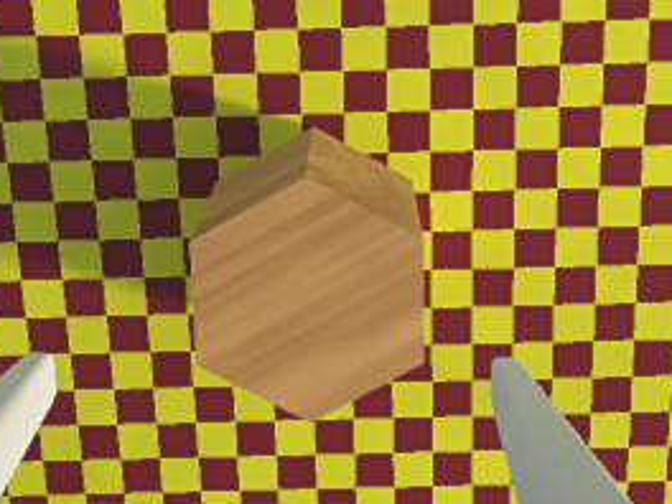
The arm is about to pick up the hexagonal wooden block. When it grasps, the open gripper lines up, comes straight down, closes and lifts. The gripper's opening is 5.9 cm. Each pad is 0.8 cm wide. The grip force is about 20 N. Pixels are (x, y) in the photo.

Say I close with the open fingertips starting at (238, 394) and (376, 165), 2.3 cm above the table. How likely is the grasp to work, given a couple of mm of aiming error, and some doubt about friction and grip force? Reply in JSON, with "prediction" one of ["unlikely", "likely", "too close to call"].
{"prediction": "likely"}
